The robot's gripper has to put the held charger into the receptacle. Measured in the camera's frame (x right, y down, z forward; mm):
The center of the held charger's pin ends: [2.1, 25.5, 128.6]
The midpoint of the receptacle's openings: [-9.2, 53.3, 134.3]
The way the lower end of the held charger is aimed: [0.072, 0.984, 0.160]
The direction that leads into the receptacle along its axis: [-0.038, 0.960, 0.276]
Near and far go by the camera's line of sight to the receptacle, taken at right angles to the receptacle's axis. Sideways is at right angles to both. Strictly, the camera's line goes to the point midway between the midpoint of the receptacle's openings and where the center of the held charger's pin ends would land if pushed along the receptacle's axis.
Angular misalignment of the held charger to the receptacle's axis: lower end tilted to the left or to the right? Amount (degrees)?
right, 6.3°
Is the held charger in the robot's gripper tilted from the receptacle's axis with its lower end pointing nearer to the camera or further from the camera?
nearer
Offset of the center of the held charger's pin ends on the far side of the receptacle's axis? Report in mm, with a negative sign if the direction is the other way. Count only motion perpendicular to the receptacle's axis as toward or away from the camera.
2.2
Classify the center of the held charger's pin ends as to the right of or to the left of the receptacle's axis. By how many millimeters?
right, 10.3 mm
